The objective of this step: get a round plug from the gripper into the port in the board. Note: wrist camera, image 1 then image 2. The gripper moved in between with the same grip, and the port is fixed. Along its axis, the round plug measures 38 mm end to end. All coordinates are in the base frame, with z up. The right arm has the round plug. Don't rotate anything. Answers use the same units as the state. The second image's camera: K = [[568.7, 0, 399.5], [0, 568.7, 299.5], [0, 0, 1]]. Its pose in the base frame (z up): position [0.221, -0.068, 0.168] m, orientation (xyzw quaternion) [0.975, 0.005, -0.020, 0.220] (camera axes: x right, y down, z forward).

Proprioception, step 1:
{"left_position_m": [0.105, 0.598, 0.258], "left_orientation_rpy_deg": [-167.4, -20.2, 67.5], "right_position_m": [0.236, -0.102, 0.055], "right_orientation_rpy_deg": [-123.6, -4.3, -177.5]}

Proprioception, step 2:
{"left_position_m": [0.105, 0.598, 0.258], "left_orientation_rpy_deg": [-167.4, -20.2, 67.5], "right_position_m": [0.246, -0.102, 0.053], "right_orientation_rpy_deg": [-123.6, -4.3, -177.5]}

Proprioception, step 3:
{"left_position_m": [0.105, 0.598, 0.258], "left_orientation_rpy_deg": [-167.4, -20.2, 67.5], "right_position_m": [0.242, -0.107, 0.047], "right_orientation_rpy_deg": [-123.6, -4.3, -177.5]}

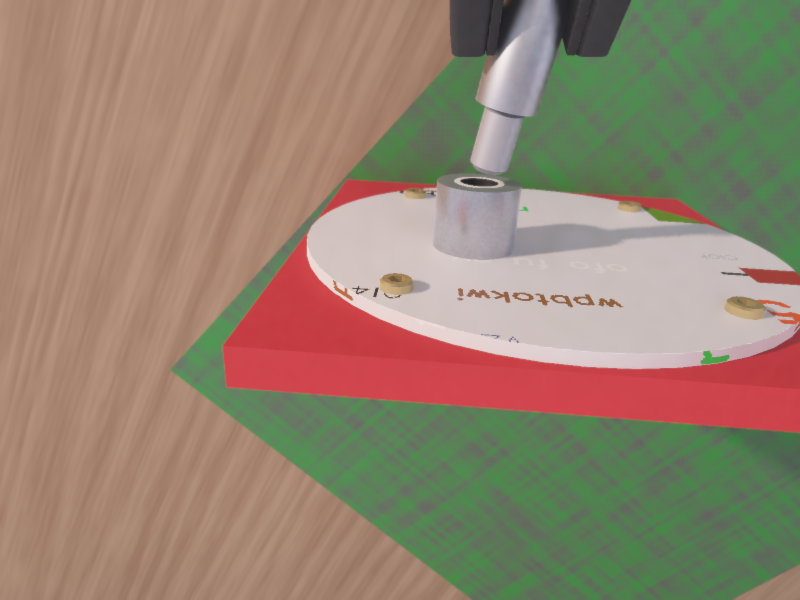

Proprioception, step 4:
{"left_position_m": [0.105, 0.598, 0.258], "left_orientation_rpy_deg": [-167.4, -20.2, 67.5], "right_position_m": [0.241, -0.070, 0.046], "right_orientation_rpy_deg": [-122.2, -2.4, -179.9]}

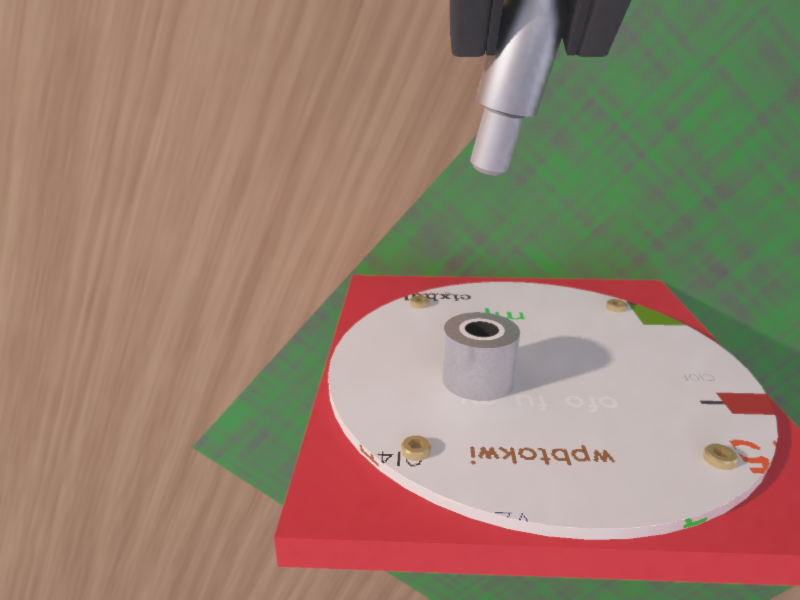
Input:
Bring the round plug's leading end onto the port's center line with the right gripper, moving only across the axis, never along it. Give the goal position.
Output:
[0.242, -0.070, 0.046]

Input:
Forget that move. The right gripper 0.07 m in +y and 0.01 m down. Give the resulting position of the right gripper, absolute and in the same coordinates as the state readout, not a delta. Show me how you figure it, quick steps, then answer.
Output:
Now at [0.241, -0.070, 0.046]
Move by [0.000, 0.070, -0.010]
x: 0.241 + 0.000 = 0.241
y: -0.070 + 0.070 = 0.000
z: 0.046 - 0.010 = 0.036
Answer: [0.241, 0.000, 0.036]
